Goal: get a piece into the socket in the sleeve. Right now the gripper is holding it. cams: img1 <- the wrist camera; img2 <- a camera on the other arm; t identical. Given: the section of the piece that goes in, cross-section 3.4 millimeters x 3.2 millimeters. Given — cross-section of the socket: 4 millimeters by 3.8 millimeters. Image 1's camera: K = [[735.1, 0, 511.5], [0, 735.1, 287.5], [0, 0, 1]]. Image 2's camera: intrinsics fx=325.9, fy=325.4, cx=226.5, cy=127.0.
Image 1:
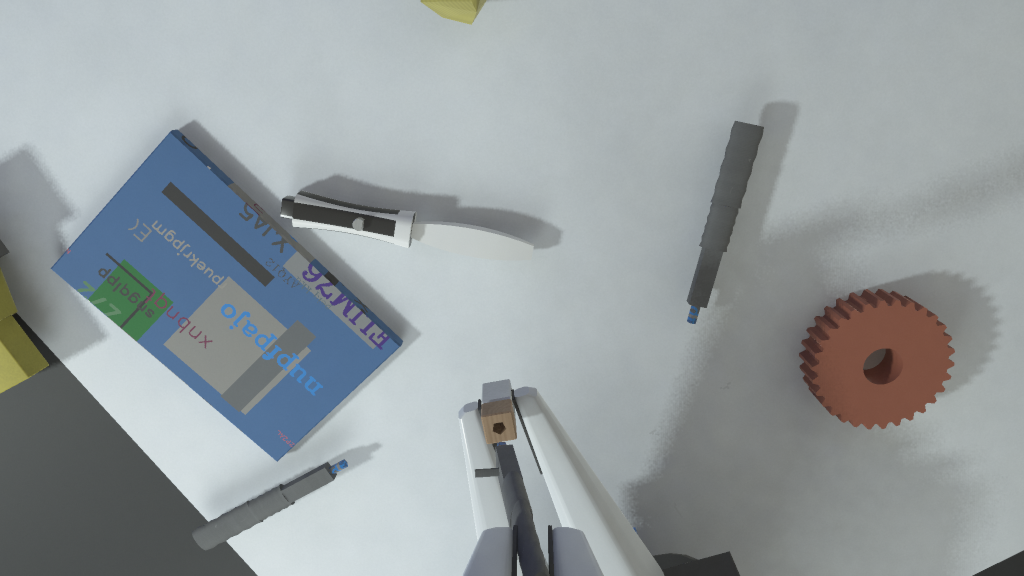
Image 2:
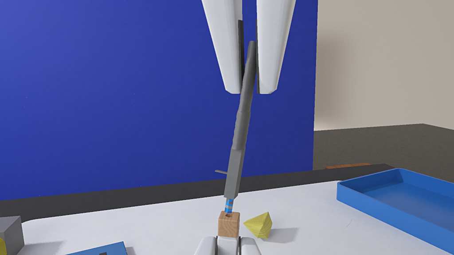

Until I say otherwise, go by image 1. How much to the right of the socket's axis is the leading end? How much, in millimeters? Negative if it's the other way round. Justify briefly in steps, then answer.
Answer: Leading end at [501, 446], socket at [499, 428]
Gap along the axis ≈ 3.5 mm
Pushed straight in, it lands at [501, 440]
Its miss has a component of 2.2 px right
Scale that way ≈ 3.54 px/mm
Offset = 2.2 / 3.54 = 0.6 mm
Answer: 0.6

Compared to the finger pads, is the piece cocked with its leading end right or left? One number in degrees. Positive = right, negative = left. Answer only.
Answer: -8

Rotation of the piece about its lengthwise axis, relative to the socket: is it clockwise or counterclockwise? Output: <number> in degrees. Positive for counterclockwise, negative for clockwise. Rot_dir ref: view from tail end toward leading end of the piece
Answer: -9

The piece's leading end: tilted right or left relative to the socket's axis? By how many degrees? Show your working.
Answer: Leading end at [501, 446]
50 mm back along its center line: [524, 534]
If it were straight, that would be at [505, 561]
The difference has a component of 20.3 px right
At about 4.7 px/mm, that's 20.3 / 4.7 = 4.3 mm
Its tail end leans asin(4.3 / 50) = 5° that way, so its leading end points left
Answer: 5° left

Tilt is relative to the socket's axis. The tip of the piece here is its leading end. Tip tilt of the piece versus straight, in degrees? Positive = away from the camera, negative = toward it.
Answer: +7°

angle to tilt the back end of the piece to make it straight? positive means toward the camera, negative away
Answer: -7°

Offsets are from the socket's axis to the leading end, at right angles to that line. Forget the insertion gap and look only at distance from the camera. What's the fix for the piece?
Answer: Move it toward the camera.

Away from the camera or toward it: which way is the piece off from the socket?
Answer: away

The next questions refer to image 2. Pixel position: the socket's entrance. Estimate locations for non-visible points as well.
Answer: [229, 215]

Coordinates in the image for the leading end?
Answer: [228, 212]

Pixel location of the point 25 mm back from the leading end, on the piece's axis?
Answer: [237, 156]

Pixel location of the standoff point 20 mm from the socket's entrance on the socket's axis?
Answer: [230, 173]

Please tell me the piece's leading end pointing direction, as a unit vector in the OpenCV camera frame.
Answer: [-0.15, 0.98, 0.10]

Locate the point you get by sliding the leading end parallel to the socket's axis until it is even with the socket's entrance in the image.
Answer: [228, 219]
